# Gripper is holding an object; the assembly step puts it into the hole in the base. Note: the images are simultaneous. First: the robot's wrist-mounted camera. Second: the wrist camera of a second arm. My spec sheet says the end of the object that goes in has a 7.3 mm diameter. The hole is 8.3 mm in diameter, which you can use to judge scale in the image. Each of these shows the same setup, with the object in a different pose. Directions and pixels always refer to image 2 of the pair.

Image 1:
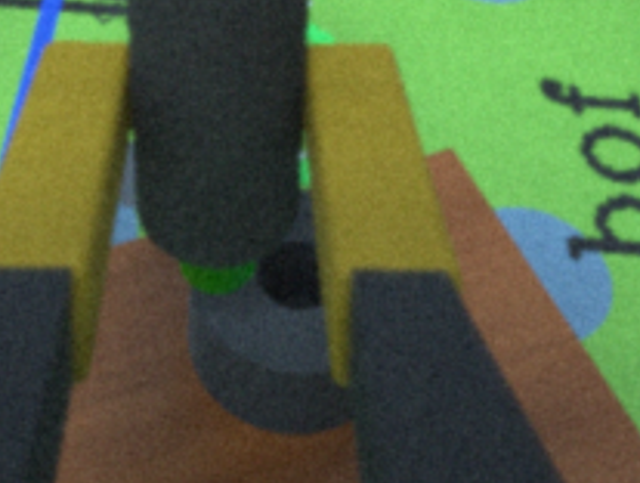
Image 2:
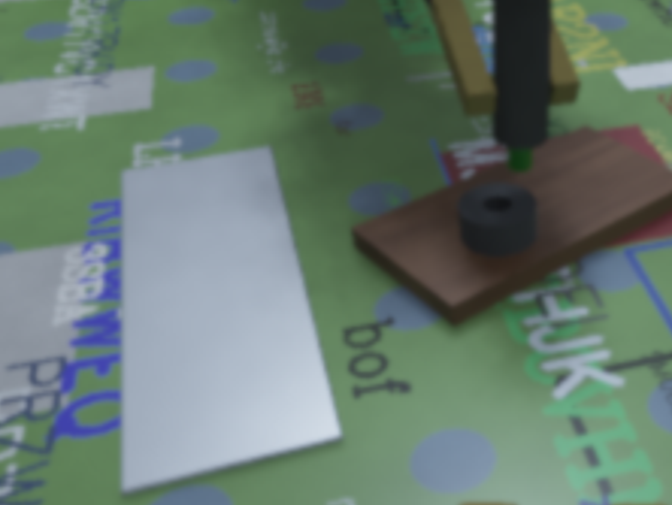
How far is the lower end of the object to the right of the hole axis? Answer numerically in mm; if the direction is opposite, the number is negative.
6.8
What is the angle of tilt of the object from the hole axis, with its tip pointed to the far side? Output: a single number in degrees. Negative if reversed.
-1
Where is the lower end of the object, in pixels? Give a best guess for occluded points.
(520, 166)
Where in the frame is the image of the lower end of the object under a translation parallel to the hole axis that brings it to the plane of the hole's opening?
(520, 189)
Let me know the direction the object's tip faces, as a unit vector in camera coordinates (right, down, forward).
[-0.05, 0.79, 0.62]

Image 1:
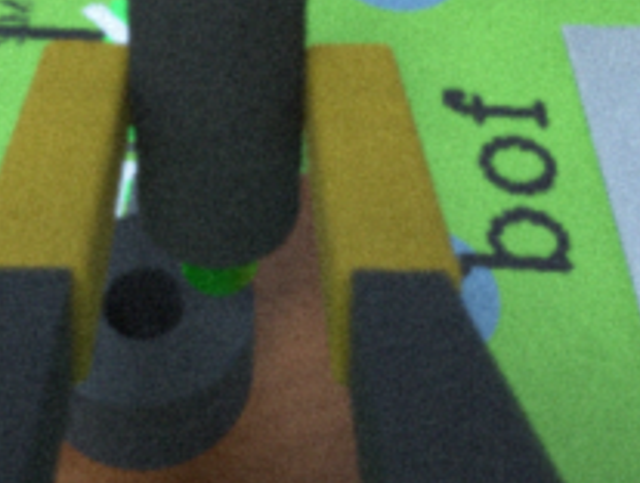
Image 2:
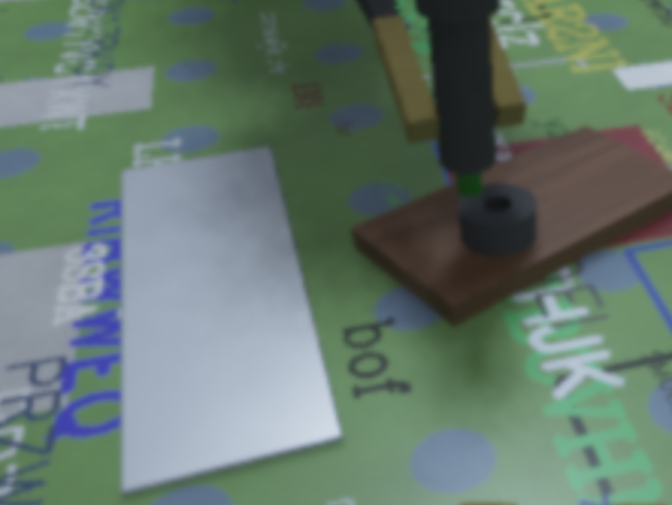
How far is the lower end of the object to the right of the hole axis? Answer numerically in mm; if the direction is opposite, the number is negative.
-7.2
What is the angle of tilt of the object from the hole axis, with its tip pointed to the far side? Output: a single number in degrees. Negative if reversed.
0
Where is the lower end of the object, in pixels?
(469, 190)
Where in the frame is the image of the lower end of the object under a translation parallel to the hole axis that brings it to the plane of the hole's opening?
(471, 208)
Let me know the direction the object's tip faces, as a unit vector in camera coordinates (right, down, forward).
[-0.02, 0.78, 0.63]

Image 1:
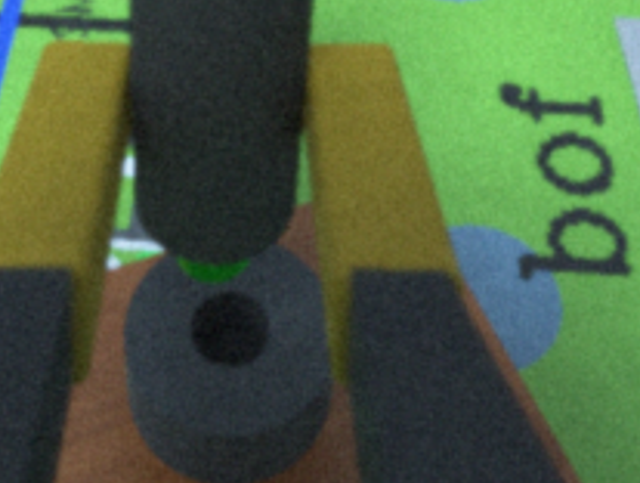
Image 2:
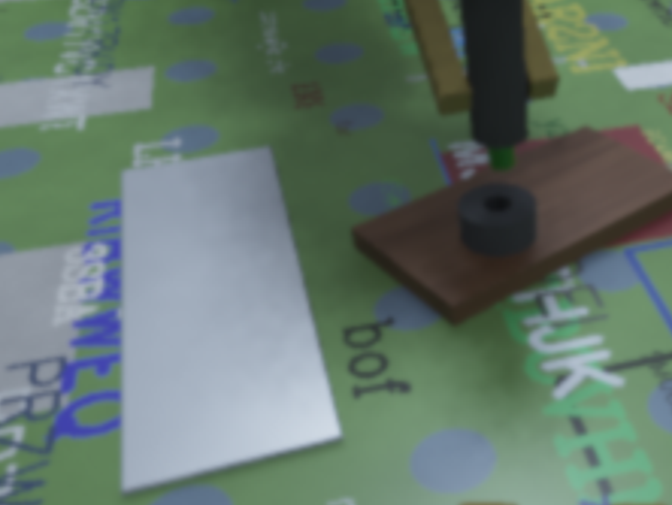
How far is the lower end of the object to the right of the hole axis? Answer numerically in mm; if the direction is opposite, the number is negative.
1.9
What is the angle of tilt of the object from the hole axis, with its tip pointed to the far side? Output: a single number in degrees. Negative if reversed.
1
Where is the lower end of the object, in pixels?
(502, 164)
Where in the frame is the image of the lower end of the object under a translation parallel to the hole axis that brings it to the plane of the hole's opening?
(504, 203)
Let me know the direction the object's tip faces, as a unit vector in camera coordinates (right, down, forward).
[0.00, 0.77, 0.64]

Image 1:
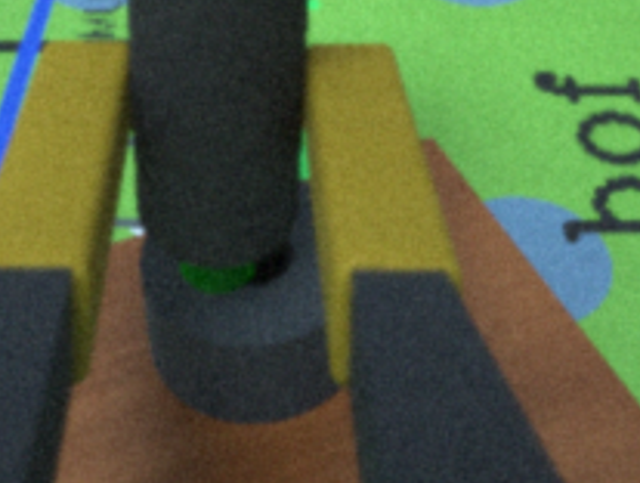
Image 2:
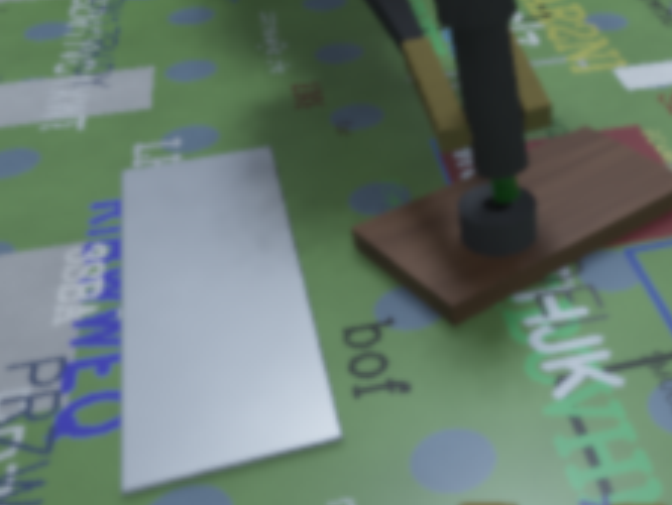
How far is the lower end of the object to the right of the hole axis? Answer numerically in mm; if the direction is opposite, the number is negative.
2.7
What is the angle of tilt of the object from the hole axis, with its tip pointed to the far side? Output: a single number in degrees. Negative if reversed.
-5
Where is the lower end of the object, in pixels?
(506, 196)
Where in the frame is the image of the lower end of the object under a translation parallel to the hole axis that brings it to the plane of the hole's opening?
(506, 198)
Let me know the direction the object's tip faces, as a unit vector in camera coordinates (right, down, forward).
[0.10, 0.82, 0.56]
